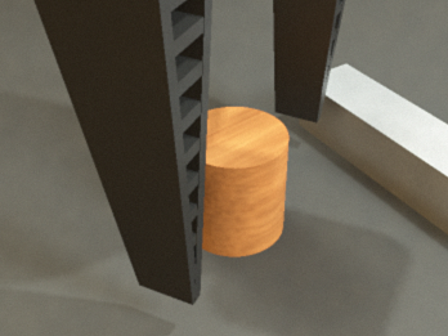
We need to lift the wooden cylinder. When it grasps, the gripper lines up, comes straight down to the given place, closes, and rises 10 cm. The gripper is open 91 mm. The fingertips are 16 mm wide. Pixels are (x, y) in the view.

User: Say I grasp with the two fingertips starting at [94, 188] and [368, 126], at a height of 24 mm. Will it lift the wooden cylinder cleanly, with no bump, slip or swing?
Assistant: Yes
